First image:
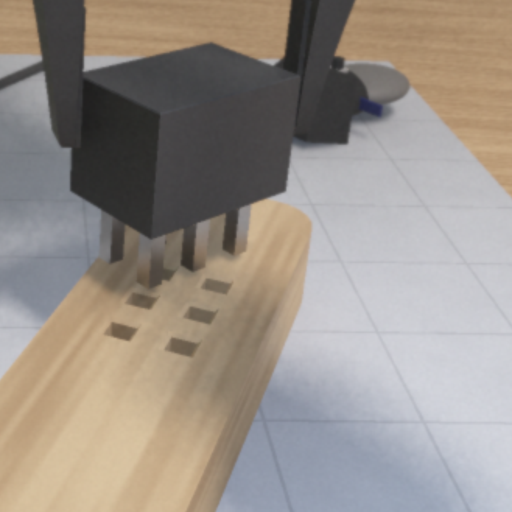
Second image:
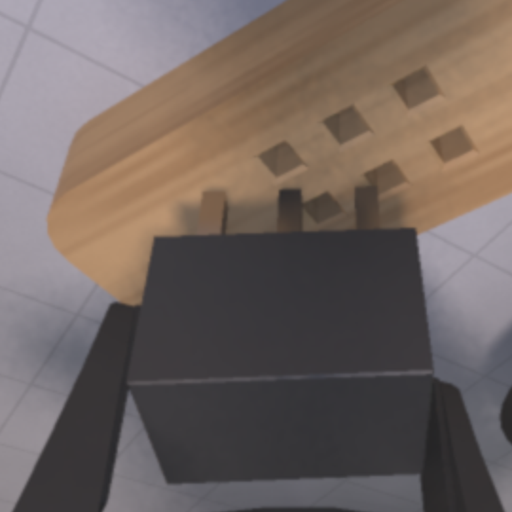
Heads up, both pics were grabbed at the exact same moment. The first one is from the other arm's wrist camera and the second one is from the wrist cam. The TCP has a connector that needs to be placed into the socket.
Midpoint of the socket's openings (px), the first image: x=169, y=305
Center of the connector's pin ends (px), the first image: x=173, y=254
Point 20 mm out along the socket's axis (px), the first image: x=176, y=214
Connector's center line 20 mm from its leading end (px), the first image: x=180, y=168
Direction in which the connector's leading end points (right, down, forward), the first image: [-0.03, 0.91, 0.41]
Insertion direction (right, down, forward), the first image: [-0.02, 0.91, 0.41]
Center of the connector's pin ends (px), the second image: x=293, y=225
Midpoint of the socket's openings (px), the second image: x=366, y=156
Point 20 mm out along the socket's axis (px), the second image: x=372, y=246
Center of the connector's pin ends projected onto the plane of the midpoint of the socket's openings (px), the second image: x=293, y=217
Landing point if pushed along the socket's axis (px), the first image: x=172, y=261

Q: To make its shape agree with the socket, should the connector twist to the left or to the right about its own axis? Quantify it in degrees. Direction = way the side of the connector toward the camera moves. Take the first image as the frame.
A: 30 deg right

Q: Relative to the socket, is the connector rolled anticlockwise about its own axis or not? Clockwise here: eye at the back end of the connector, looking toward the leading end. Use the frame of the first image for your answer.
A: No

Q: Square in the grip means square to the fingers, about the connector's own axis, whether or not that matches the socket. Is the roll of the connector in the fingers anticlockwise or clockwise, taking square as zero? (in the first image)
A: Anticlockwise

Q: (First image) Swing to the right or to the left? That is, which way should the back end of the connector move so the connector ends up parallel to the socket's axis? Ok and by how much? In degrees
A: 0 deg

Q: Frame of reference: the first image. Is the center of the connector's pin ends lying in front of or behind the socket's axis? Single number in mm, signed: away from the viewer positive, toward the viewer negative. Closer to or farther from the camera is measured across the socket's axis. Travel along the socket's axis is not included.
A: 17

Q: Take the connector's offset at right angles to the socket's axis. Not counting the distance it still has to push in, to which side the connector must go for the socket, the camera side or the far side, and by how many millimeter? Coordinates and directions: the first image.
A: To the camera side, 17 mm.

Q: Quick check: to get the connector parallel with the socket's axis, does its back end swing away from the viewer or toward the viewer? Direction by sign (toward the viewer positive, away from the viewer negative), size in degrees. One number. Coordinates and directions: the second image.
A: 0
